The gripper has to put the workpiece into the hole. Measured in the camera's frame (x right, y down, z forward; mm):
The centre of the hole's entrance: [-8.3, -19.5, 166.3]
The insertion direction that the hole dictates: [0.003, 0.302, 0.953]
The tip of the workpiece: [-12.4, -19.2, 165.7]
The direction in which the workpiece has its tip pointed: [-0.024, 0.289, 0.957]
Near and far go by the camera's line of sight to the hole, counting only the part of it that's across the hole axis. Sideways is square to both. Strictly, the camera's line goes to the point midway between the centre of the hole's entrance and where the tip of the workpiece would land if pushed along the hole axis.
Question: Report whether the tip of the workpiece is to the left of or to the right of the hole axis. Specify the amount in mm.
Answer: left, 4.1 mm

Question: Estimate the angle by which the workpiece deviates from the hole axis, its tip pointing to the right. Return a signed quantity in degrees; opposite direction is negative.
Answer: -1

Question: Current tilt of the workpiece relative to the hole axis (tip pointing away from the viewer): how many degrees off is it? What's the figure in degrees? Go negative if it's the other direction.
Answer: 1
